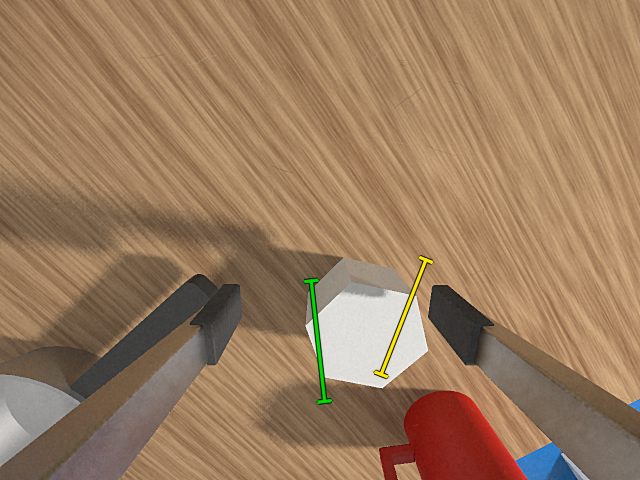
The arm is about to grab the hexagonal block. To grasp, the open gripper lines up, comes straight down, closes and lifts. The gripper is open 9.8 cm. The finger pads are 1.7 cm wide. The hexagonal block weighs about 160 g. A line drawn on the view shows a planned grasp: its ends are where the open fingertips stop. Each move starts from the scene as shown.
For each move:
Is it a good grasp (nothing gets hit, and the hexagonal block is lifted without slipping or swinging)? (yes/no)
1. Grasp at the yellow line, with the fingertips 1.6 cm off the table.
no
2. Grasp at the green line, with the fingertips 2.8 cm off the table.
no
